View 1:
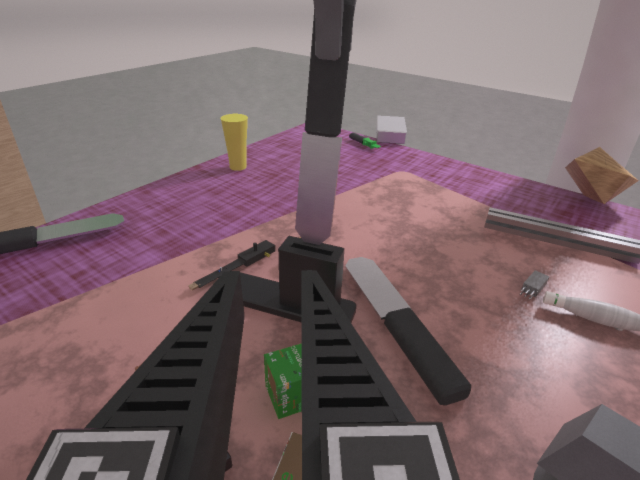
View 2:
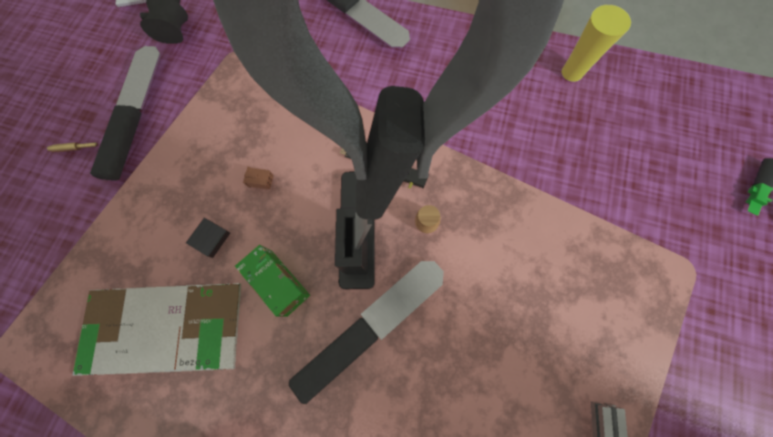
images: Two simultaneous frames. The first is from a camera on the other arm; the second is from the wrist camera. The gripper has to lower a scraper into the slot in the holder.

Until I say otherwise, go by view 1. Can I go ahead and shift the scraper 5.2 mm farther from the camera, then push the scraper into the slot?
No. That move goes the wrong way. Swing the scraper's upper end 4 degrees left and 11 degrees closer to the camera, pivoting on its tip. Move the scraper 5.2 mm closer to the camera. Then push it straight in.
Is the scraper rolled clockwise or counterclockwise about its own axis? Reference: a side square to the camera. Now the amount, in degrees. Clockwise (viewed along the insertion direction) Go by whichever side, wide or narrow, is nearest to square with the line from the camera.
18 degrees clockwise
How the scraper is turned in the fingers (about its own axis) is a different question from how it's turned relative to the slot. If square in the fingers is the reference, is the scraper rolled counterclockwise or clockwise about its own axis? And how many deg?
0 degrees
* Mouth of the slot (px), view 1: [311, 248]
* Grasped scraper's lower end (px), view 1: [311, 243]
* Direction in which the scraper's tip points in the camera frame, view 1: [-0.09, 0.92, 0.38]
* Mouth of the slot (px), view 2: [348, 236]
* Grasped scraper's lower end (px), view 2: [355, 233]
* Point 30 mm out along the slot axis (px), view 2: [341, 225]
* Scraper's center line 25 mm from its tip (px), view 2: [359, 224]
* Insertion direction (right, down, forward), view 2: [0.03, 0.27, 0.96]
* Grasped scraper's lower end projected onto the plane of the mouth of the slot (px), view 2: [355, 234]
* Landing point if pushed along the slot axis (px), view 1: [311, 243]
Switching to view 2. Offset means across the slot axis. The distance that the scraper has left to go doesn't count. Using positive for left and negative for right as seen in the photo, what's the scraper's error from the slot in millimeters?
-5.0 mm
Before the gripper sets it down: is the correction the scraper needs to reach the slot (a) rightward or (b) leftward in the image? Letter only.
b
